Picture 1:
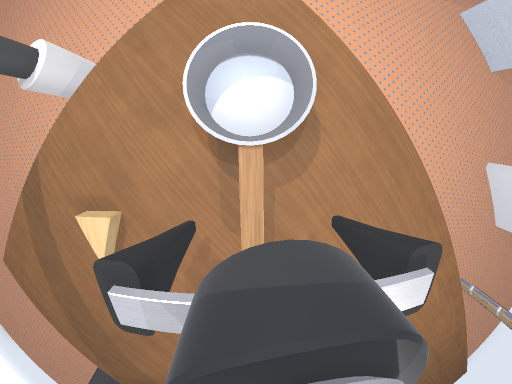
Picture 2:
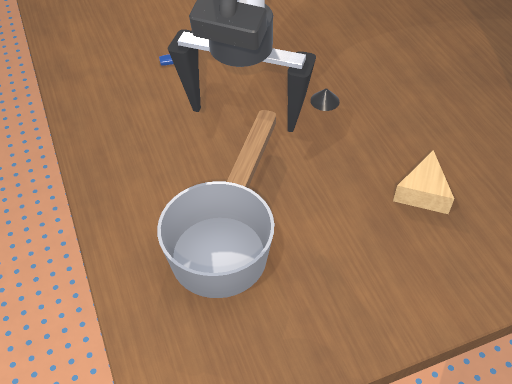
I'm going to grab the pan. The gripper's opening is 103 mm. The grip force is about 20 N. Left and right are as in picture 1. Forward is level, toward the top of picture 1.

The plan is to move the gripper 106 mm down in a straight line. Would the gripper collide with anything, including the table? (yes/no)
yes
